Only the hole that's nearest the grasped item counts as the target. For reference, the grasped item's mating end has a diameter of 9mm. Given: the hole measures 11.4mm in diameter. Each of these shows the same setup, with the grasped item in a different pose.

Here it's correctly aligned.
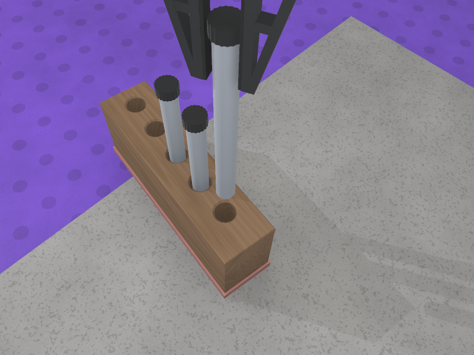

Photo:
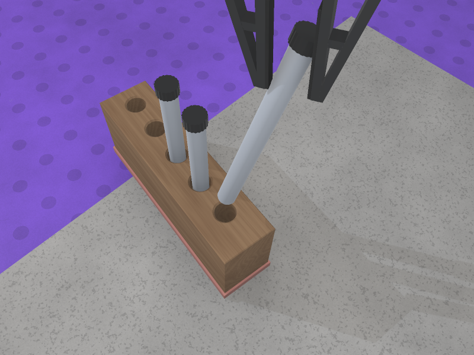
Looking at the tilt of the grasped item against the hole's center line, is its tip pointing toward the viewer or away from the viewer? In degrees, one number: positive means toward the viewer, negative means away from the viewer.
5
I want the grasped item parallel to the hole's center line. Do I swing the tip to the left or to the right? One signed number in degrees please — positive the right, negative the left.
16
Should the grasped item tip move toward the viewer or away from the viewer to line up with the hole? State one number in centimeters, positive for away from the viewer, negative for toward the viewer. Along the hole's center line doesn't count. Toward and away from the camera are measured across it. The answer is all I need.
-0.06
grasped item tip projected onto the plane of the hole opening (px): [225, 210]
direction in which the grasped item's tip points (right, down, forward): [-0.30, 0.57, 0.76]

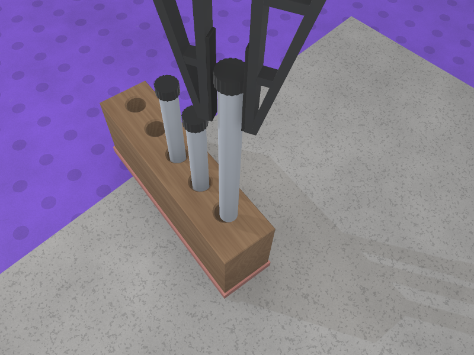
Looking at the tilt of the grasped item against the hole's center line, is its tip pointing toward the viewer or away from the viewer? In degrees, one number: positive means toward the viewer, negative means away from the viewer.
0
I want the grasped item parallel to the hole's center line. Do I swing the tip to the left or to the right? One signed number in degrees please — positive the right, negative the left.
0
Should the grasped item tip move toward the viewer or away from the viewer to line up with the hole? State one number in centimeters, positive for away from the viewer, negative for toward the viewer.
0.39
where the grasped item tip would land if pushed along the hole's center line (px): [228, 218]
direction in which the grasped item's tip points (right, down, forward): [-0.03, 0.53, 0.84]

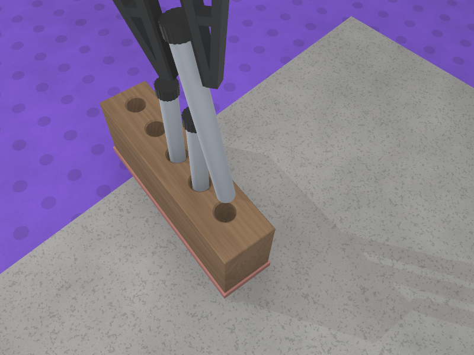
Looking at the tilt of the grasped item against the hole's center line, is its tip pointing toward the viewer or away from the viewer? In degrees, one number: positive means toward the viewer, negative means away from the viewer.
4
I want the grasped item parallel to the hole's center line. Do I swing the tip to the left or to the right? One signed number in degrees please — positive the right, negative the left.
-9
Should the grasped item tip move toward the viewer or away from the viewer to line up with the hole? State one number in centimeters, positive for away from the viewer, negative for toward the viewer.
0.02
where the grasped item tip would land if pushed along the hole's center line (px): [226, 211]
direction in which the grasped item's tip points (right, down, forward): [0.14, 0.59, 0.80]

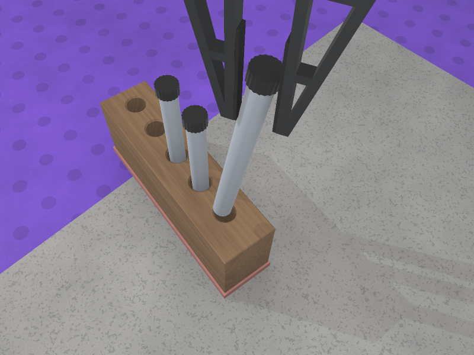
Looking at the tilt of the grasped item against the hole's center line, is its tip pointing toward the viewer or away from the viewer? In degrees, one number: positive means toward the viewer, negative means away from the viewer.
-3
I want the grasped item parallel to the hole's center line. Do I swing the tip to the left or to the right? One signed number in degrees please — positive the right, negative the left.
8
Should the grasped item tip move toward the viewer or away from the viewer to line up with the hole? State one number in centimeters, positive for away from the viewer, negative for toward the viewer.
0.44
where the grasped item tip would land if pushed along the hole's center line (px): [222, 219]
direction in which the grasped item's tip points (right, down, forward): [-0.16, 0.48, 0.86]

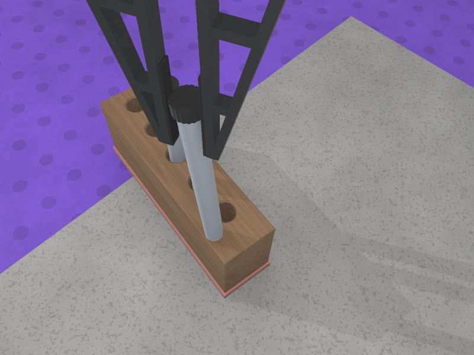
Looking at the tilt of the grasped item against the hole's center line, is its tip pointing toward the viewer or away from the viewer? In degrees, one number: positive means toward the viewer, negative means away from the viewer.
0
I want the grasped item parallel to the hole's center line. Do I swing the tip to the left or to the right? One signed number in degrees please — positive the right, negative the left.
-4
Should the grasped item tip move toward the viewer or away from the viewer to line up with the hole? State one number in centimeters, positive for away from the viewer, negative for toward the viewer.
1.29
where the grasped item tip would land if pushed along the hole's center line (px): [214, 235]
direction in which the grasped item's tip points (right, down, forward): [0.04, 0.53, 0.85]

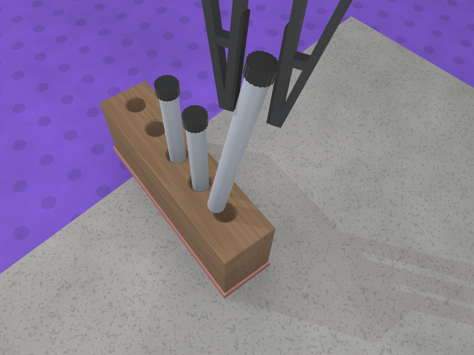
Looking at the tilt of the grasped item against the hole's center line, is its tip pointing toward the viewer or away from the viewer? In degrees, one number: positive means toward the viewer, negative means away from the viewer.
0
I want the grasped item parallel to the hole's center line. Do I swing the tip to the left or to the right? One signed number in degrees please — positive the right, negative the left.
10
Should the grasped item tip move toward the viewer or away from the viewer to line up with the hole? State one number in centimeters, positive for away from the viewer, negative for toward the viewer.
-0.19
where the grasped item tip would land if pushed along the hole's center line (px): [215, 208]
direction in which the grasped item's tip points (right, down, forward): [-0.20, 0.53, 0.82]

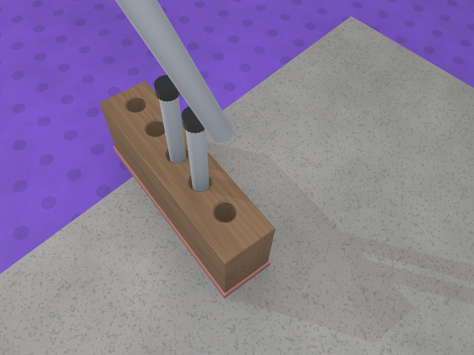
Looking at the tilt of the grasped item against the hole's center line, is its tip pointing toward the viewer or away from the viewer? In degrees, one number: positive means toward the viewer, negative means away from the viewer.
-6
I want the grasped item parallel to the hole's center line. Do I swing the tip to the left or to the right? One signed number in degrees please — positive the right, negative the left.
-19
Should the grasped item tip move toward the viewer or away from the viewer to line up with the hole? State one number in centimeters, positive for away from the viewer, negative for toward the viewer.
-0.13
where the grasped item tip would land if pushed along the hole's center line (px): [222, 209]
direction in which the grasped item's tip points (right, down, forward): [0.30, 0.42, 0.86]
